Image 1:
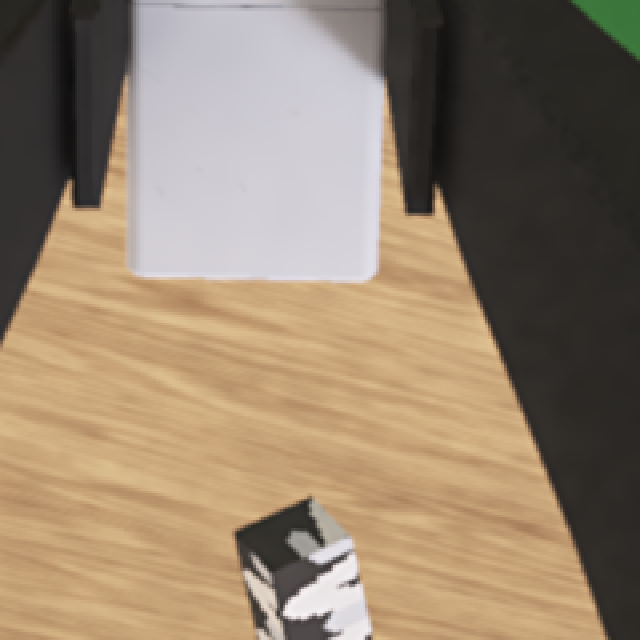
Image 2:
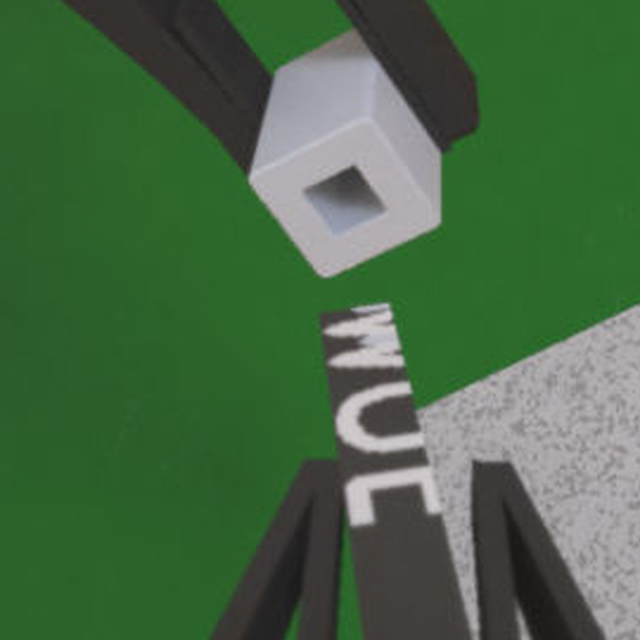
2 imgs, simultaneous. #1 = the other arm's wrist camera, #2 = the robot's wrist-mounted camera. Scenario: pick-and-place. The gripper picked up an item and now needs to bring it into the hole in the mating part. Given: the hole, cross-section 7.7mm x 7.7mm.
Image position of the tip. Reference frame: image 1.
(290, 533)

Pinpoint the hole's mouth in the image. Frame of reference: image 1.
(252, 223)

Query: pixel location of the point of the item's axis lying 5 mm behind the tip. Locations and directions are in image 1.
(302, 588)

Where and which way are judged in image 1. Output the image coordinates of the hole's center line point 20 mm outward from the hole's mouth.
(248, 455)

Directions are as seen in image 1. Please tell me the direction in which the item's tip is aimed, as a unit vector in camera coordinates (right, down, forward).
[-0.20, -0.96, -0.21]

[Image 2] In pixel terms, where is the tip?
(357, 339)

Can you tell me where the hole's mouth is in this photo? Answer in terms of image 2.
(344, 202)

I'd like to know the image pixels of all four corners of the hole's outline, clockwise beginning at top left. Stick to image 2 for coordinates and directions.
(301, 192), (354, 165), (388, 212), (334, 237)

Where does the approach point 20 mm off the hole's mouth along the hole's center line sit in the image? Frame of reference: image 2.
(332, 306)

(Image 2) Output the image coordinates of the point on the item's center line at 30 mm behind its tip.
(396, 541)

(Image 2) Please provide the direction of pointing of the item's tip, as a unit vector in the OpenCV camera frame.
[-0.08, -0.30, 0.95]

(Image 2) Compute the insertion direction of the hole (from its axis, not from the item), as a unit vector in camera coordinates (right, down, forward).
[0.08, -0.44, 0.89]

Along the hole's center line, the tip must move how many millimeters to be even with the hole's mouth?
27.2 mm

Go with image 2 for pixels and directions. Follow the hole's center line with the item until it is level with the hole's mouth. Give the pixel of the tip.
(370, 191)

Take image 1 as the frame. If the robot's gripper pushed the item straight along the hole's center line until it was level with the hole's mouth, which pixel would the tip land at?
(299, 222)

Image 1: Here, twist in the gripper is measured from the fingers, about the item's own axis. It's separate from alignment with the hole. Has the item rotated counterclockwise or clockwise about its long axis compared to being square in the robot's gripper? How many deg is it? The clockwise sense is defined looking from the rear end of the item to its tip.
counterclockwise, 6°

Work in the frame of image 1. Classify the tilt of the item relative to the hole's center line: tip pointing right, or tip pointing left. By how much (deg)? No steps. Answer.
left, 12°

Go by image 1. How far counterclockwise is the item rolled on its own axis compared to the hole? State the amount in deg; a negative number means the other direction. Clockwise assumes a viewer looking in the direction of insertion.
-25

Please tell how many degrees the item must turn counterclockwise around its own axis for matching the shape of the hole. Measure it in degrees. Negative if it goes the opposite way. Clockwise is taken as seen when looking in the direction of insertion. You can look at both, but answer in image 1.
25

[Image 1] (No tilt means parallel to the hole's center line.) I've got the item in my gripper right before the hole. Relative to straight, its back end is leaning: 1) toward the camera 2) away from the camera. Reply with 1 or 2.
1

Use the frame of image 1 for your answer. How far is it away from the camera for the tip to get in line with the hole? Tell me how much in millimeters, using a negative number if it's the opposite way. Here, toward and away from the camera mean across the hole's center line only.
-0.3

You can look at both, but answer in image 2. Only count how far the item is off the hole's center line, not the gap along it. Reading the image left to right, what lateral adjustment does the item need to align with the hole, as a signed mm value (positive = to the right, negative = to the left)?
-3.0 mm

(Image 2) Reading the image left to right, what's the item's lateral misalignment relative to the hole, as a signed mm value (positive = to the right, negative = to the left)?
+3.0 mm
